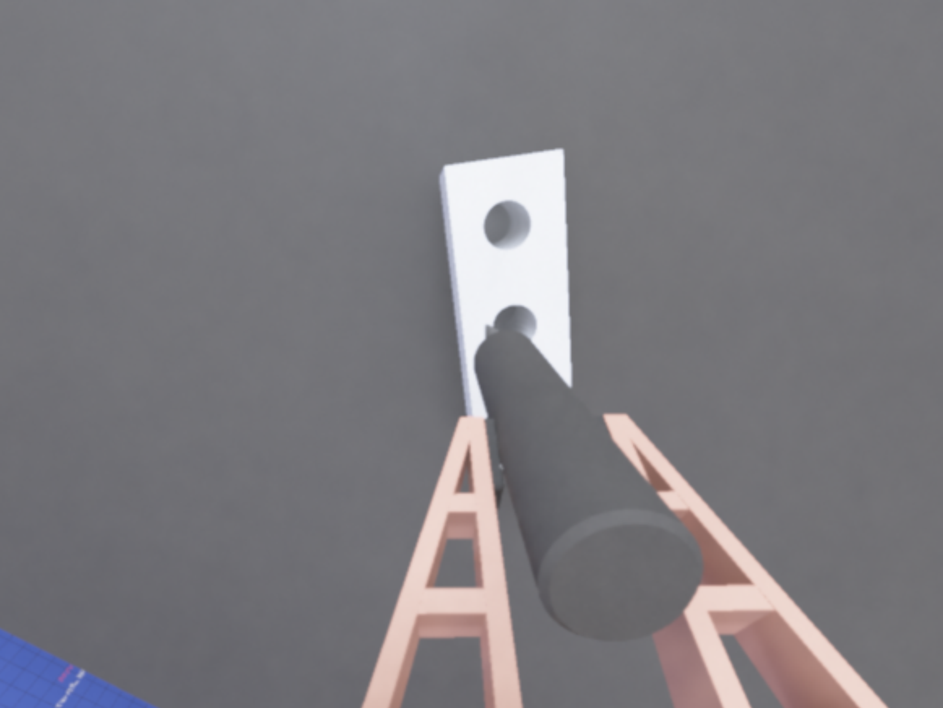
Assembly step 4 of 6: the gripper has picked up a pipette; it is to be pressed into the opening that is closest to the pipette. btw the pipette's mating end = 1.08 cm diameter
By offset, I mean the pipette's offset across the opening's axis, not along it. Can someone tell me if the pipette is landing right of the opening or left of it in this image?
It's landing left of it.

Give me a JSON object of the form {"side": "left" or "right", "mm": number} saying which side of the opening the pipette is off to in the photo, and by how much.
{"side": "left", "mm": 11.9}

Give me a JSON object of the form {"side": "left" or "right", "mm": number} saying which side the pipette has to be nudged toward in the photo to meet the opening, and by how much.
{"side": "right", "mm": 11.9}

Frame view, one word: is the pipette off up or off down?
up

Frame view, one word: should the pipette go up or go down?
down
